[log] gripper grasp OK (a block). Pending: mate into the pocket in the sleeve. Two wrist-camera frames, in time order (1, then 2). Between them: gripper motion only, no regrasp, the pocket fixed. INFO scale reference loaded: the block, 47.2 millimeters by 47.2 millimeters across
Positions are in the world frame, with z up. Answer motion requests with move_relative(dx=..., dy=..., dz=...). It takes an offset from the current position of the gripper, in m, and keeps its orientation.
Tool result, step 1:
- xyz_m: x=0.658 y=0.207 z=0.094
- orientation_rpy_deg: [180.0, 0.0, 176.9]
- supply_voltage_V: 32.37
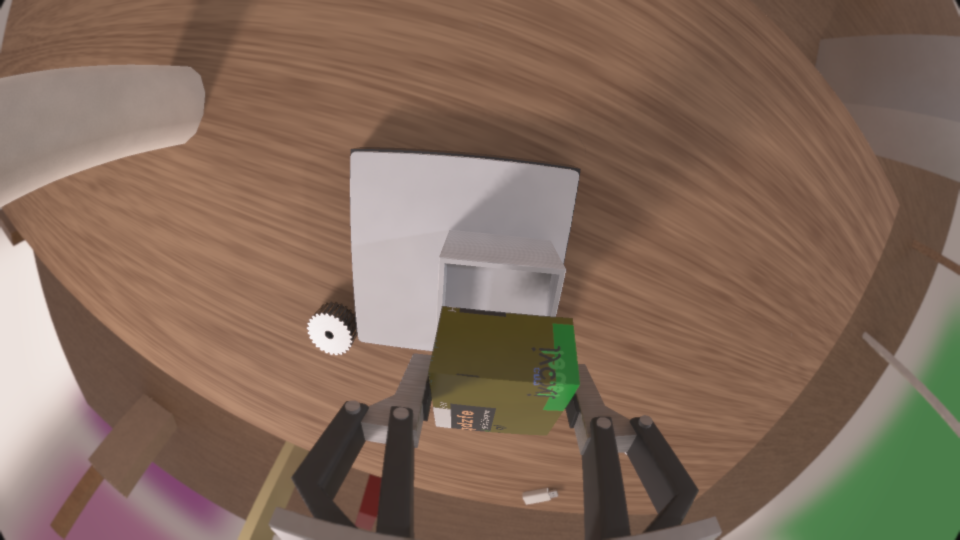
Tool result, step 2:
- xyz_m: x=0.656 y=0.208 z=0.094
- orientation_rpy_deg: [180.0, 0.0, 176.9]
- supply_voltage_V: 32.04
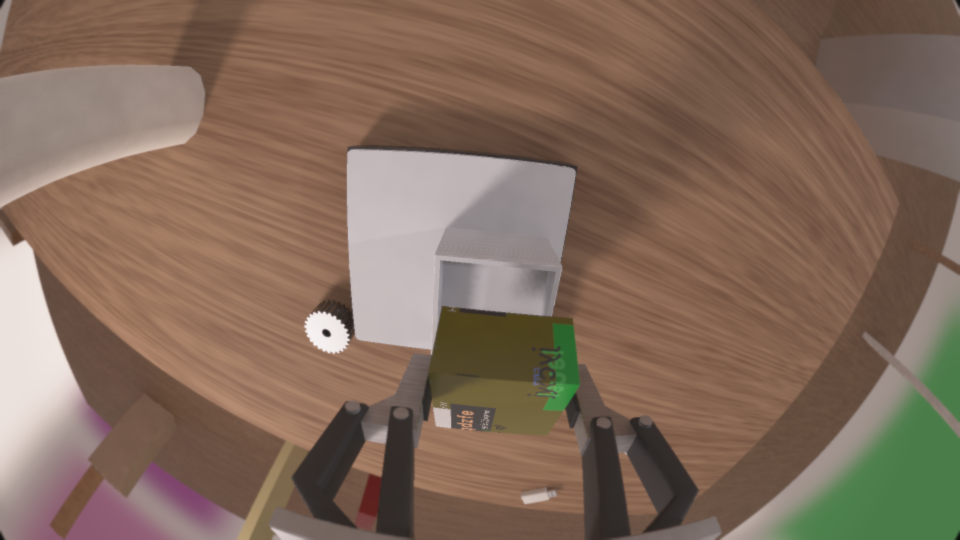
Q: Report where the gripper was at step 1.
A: x=0.658 y=0.207 z=0.094

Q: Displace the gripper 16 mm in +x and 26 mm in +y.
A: move_relative(dx=0.016, dy=0.026, dz=0.000)
